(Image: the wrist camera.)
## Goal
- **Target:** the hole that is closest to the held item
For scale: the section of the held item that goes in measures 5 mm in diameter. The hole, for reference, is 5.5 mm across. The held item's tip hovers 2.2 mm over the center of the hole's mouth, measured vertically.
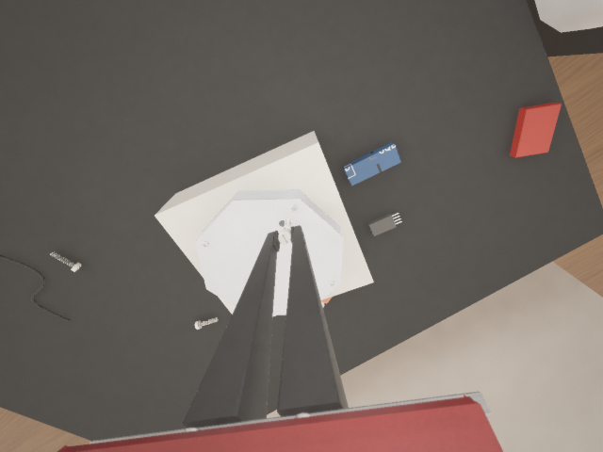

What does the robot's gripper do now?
Tilt the held item's back end 3° right and 4° away from the camera, pivoting on its tip. Shift the held item 4 mm left and 3 mm away from the camera. Then guide it straight in.
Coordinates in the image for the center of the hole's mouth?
[282, 223]
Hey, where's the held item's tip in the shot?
[288, 221]
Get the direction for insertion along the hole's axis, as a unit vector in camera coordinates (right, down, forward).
[-0.03, -0.48, 0.88]
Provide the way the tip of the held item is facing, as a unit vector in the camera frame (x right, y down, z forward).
[0.03, -0.42, 0.91]
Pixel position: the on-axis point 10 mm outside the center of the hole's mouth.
[282, 230]
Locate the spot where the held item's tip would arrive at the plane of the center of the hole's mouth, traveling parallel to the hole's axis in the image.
[288, 219]
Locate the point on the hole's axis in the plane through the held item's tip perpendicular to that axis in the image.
[282, 225]
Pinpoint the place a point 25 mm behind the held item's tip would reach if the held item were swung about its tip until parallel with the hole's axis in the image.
[287, 239]
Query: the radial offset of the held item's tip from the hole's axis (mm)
5 mm
